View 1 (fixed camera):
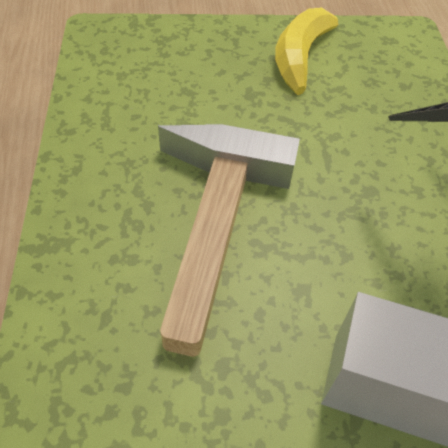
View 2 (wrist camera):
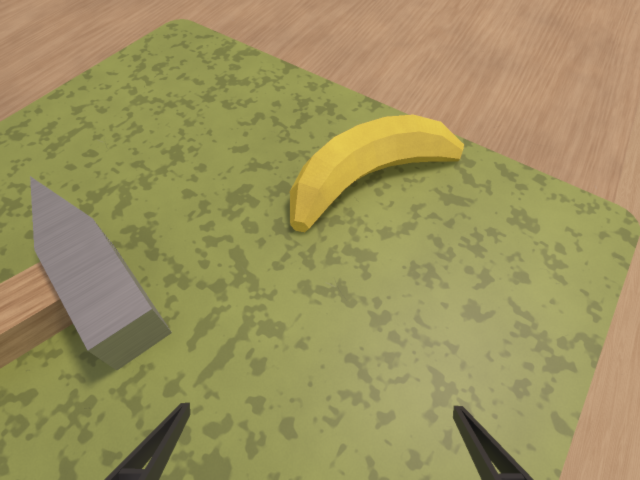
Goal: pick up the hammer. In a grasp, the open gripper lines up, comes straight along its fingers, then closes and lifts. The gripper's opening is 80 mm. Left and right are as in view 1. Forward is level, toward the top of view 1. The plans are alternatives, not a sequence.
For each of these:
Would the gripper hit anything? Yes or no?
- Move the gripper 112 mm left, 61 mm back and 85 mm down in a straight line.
Yes
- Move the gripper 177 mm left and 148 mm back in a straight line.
No
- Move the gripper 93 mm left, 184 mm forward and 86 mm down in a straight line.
Yes
